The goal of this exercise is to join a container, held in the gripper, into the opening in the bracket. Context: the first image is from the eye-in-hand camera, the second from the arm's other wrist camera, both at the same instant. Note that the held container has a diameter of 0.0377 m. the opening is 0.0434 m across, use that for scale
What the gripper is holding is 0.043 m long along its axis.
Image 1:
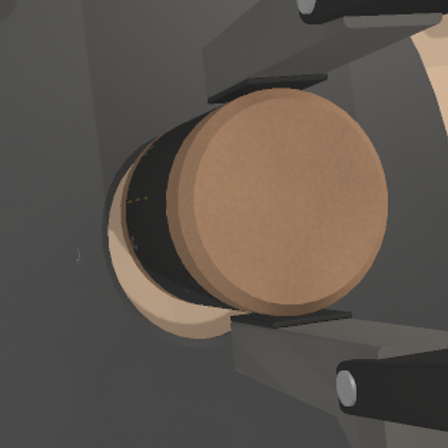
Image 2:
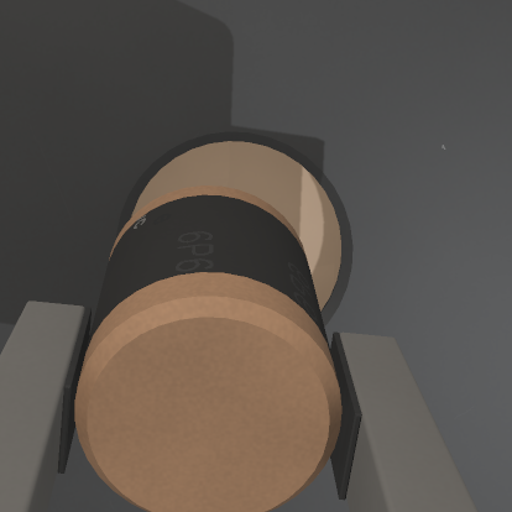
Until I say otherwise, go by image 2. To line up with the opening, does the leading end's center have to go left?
no
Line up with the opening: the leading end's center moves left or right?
right
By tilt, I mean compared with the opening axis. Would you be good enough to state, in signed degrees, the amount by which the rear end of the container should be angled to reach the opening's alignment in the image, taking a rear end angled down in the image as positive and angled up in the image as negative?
-15°
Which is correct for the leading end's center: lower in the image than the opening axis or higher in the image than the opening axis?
lower
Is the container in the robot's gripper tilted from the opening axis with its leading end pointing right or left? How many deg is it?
left, 3 degrees
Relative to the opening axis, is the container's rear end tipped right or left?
right
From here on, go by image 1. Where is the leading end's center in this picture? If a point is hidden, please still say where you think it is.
(206, 213)
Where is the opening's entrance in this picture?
(200, 238)
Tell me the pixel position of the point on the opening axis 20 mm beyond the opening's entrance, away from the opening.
(253, 224)
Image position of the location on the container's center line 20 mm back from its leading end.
(240, 208)
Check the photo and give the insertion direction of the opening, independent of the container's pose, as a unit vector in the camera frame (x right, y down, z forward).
[-0.50, 0.12, 0.86]
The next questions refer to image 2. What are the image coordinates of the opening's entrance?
(233, 250)
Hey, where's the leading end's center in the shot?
(208, 273)
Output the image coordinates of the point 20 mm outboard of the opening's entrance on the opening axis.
(230, 274)
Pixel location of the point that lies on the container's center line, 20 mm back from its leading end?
(208, 332)
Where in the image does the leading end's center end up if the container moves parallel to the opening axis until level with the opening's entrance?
(210, 263)
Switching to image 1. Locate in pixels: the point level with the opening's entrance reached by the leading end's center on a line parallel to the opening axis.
(184, 220)
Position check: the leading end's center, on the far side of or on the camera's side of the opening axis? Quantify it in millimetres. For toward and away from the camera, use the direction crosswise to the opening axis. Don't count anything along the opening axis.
camera's side, 2.6 mm
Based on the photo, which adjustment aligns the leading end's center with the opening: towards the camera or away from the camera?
away
